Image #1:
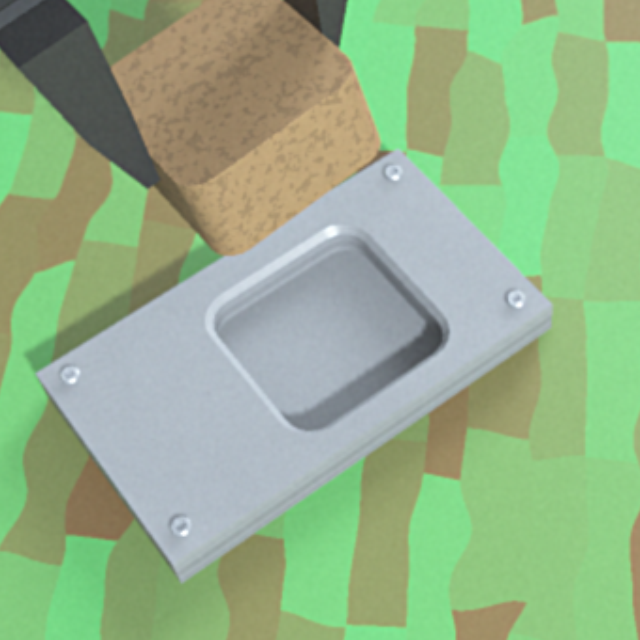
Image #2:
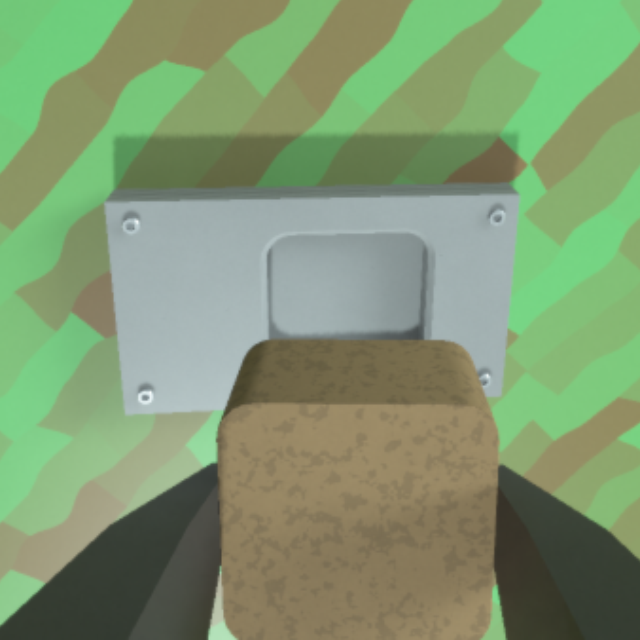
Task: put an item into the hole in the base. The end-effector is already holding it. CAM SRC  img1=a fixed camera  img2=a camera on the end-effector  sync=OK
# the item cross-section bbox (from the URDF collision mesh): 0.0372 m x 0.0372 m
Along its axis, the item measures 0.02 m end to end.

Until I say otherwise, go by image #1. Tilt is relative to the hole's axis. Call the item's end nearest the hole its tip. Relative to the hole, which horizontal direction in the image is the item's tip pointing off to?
Right
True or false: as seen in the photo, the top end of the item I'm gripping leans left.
True
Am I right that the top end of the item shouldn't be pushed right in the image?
No
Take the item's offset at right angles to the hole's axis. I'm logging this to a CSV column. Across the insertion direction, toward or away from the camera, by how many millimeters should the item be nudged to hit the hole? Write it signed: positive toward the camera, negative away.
3.5
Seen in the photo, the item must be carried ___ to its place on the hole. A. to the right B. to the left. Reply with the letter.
A
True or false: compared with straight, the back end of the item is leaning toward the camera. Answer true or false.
false
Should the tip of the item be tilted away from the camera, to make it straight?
Yes
